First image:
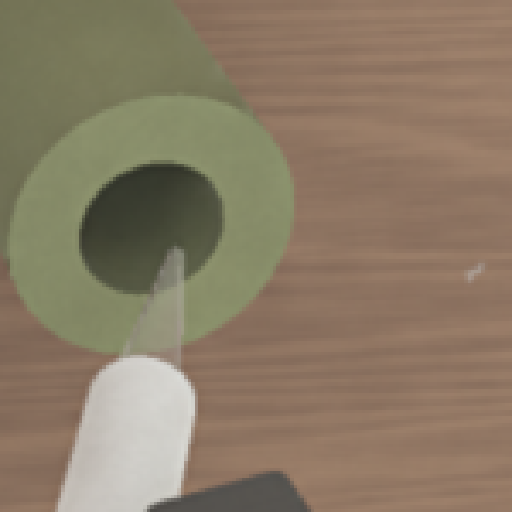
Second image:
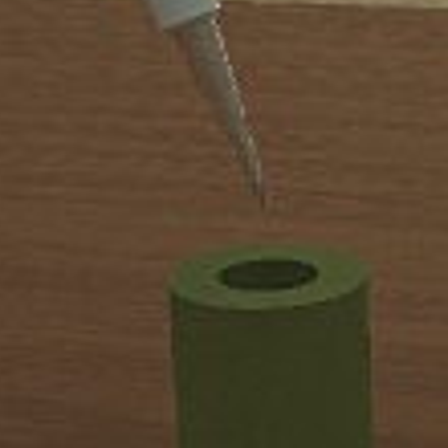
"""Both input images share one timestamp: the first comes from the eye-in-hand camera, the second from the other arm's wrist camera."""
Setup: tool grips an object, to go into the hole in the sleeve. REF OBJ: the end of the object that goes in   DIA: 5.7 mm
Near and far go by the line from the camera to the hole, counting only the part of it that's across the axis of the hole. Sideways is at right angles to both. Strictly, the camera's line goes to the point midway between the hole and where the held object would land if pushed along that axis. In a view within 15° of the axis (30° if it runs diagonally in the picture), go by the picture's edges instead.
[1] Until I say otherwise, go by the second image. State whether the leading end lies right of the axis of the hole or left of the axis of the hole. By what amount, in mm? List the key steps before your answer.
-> Leading end at [267, 206], hole at [268, 274]
Gap along the axis ≈ 8.6 mm
Pushed straight in, it lands at [270, 269]
Its miss has a component of 3.0 px right
Scale that way ≈ 7.68 px/mm
Offset = 3.0 / 7.68 = 0.4 mm
Answer: 0.4 mm right
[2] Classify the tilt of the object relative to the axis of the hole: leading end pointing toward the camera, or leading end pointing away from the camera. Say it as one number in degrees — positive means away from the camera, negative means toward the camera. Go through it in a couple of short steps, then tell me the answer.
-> If it were straight, the object would be seen about 73° from end-on
It's seen about 83° from end-on
Its tail end leans 83 - 73 = 10° away from the camera, so its leading end points toward the camera
Answer: -10
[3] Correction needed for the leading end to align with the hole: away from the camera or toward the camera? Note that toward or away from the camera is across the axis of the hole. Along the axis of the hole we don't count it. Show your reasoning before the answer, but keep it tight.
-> The second image: leading end at [267, 206], hole at [268, 274]
The first image: leading end at [176, 253], hole at [151, 229]
Let g be the gap along the axis, d the offset away from the second image's camera, and s the offset to the right in the second image
s ≈ 0.4 mm
In the second image it looks 8.9 mm out along the axis: 0.95 g + 0.32 d = 8.9
In the first image it looks 2.9 mm out along the axis: 0.53 g - 0.83 d + 0.16 s = 2.9
Solving: g = 8.7 mm, d = 2.1 mm
Answer: toward
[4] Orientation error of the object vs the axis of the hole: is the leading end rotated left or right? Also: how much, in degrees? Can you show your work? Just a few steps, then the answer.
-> Leading end at [267, 206]
20 mm back along its center line: [208, 63]
If it were straight, that would be at [260, 55]
The difference has a component of 52.6 px left
At about 7.92 px/mm, that's 52.6 / 7.92 = 6.6 mm
Its tail end leans asin(6.6 / 20) = 19° that way, so its leading end points right
Answer: 19° right
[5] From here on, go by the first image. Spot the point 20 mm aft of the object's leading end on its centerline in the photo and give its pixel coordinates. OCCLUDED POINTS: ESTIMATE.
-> [150, 365]
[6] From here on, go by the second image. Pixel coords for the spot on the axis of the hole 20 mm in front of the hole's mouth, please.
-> [261, 125]
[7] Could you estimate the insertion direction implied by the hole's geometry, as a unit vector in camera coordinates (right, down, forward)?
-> [0.01, 0.95, 0.31]
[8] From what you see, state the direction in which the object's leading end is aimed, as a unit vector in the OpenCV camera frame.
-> [0.36, 0.92, 0.18]
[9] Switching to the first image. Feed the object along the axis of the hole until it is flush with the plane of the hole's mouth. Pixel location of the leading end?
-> [149, 208]
